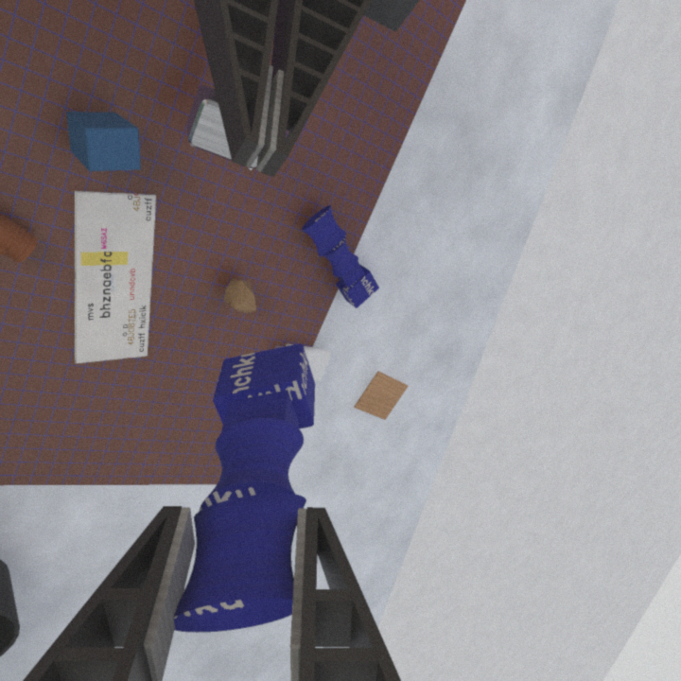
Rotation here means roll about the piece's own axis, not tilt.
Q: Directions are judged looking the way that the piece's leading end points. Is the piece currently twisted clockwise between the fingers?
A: no

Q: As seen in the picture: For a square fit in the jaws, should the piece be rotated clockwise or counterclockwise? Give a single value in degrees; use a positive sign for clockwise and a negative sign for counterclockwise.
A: 15
